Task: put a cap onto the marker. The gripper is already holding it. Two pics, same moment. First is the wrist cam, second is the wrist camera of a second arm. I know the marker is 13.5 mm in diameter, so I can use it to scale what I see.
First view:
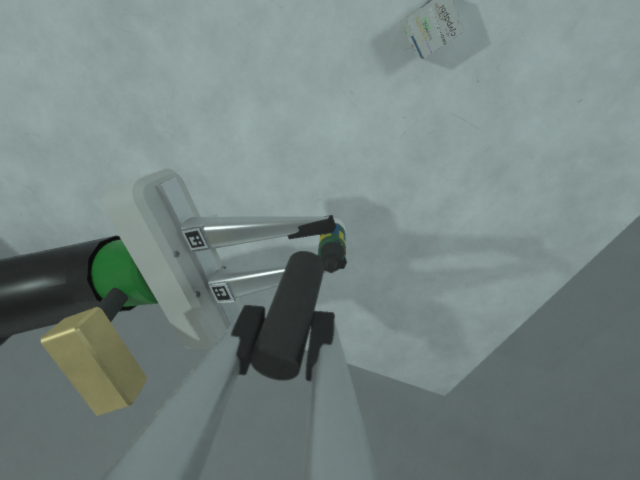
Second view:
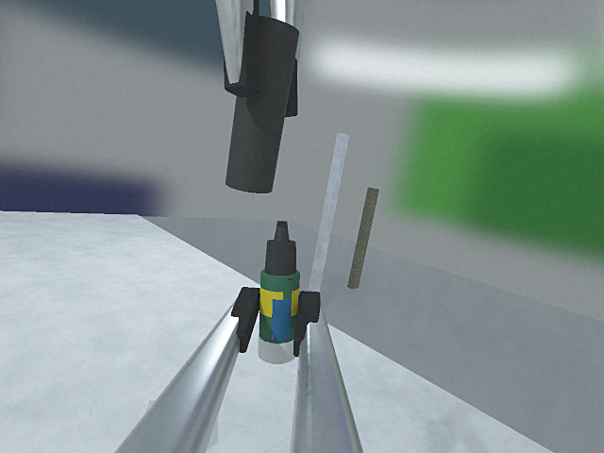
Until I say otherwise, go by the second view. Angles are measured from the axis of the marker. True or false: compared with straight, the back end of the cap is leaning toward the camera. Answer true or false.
true

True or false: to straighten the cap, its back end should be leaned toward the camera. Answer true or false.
false

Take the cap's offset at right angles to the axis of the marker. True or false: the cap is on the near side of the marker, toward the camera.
True

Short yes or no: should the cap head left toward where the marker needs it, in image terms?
No

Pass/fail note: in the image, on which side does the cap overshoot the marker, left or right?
Left

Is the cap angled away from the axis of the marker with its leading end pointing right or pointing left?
left

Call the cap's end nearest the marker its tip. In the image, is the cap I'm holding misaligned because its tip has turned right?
No
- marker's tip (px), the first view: [331, 269]
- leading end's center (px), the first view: [306, 265]
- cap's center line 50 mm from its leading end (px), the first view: [279, 352]
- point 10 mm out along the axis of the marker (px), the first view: [330, 279]
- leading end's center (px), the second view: [248, 187]
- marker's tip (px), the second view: [282, 221]
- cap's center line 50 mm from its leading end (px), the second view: [270, 45]
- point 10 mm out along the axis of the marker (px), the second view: [283, 197]
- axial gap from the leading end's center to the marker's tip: 0.013 m
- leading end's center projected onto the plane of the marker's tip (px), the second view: [248, 221]
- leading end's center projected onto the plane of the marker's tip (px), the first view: [308, 253]

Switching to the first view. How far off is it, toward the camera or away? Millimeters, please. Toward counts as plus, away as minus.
+8 mm

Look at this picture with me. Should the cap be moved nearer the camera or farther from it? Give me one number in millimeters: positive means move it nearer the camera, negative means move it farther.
-8 mm
